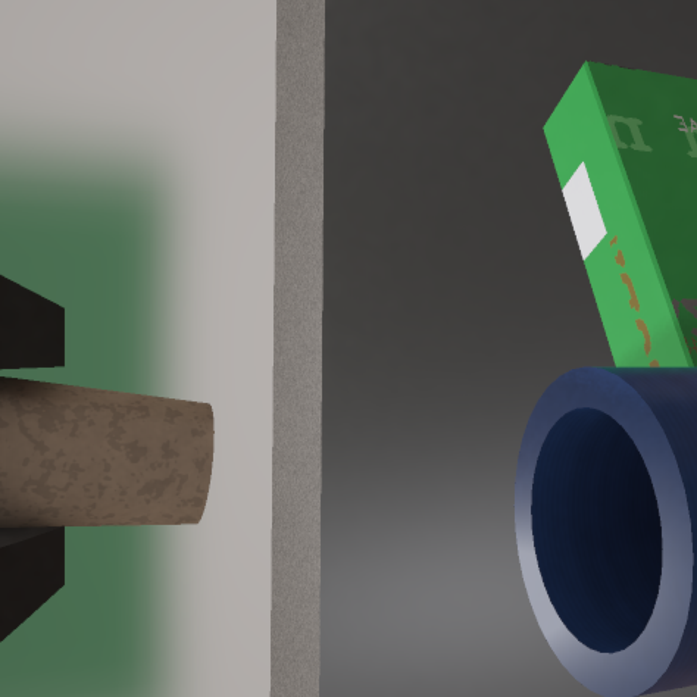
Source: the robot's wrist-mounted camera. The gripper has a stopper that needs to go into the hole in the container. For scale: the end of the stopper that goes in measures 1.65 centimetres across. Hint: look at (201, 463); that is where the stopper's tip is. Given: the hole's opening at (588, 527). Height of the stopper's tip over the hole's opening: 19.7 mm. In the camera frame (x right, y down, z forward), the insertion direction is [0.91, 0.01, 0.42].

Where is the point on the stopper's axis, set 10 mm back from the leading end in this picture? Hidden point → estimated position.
(113, 458)

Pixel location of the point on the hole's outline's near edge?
(661, 530)

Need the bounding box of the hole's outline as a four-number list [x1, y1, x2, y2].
[531, 407, 662, 653]

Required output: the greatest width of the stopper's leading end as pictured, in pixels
121

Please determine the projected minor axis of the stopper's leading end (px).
20

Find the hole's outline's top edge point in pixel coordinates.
(579, 408)

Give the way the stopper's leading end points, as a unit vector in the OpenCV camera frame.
[0.89, 0.12, 0.43]

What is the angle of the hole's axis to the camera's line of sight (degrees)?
58

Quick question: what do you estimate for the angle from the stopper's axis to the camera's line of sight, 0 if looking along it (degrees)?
81

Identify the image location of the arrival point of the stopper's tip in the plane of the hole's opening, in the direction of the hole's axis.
(358, 456)

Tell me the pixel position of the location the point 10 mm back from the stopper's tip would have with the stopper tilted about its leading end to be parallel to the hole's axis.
(112, 467)

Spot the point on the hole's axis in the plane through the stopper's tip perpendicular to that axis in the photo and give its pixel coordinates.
(319, 551)

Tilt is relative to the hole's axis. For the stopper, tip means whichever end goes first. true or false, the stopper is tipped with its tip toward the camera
false

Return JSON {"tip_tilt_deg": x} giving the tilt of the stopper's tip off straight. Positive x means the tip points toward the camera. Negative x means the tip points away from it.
{"tip_tilt_deg": -2}

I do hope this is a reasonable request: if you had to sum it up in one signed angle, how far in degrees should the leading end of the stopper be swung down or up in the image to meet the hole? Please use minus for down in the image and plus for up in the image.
+6°

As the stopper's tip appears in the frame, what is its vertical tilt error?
Tip tilted down

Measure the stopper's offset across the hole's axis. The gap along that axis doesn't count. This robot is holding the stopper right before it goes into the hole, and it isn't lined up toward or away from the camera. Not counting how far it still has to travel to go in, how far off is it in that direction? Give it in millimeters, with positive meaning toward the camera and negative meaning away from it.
-55.1 mm

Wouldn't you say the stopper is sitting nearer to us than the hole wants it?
No

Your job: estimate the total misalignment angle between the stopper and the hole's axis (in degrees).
6
